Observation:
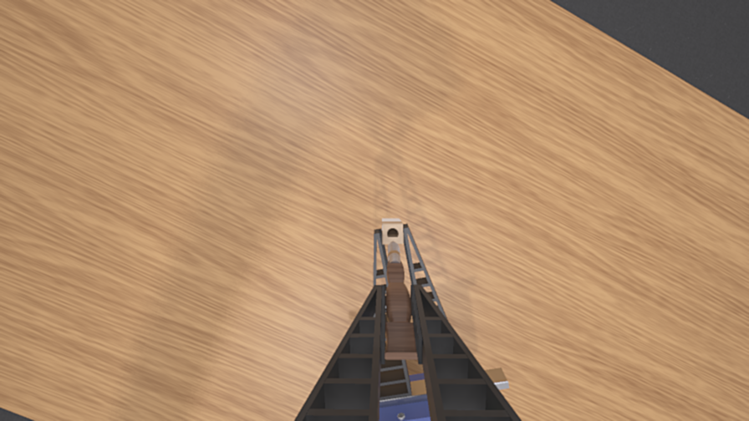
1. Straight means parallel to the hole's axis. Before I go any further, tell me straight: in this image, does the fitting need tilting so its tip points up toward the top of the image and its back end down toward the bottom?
No
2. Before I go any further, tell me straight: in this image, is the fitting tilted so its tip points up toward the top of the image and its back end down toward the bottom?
Yes
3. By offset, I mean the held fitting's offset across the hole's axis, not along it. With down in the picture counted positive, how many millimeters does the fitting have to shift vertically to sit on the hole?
-4.1 mm
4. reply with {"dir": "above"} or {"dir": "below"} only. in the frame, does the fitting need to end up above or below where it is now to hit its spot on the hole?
{"dir": "above"}
